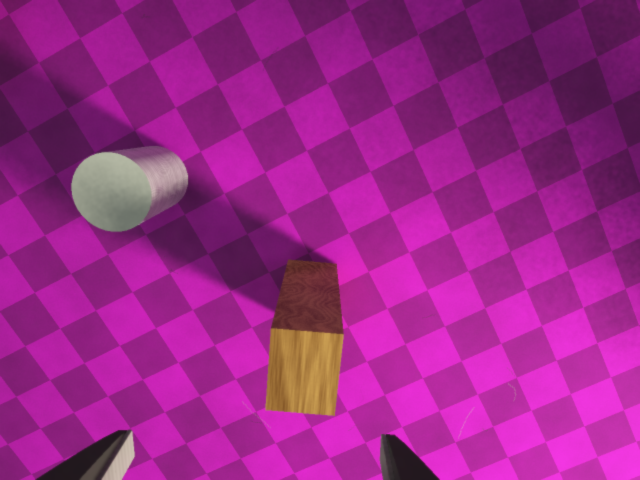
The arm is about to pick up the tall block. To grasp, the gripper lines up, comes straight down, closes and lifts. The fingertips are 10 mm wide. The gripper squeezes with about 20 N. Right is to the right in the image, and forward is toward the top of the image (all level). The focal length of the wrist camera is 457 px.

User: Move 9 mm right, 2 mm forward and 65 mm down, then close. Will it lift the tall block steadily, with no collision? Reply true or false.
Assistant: true
